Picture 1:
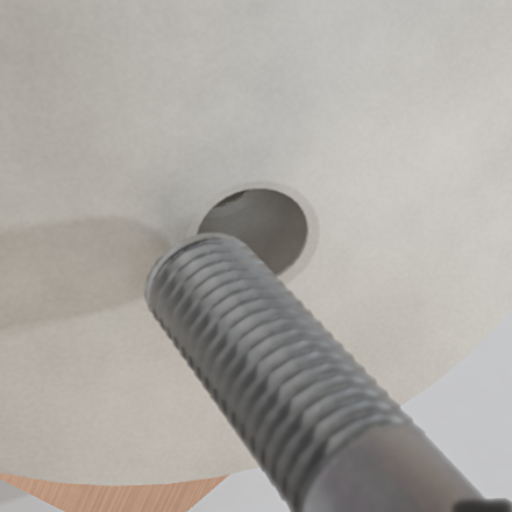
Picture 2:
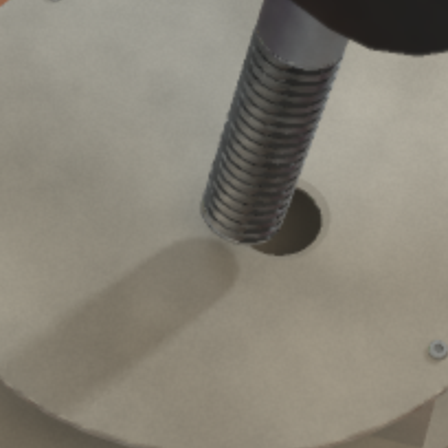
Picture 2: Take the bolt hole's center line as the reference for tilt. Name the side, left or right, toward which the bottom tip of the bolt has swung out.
left
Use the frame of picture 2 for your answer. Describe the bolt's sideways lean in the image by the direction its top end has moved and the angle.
Right, 10°
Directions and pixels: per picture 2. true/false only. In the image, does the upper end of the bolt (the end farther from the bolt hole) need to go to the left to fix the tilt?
true
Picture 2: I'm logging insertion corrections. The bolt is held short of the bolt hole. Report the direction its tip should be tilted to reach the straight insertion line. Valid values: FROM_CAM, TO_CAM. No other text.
FROM_CAM
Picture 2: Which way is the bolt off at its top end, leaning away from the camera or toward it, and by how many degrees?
Away from the camera, 5°
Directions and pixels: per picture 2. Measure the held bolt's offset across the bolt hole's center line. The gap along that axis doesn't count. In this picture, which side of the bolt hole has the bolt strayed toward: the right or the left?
It has strayed toward the left.
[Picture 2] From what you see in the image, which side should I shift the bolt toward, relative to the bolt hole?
The right
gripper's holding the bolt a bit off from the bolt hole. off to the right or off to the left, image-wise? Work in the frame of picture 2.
to the left
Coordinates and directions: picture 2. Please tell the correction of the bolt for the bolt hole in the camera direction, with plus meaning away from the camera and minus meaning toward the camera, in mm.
+9 mm
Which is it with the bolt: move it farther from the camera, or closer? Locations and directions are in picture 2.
Move it farther from the camera, 9 mm.
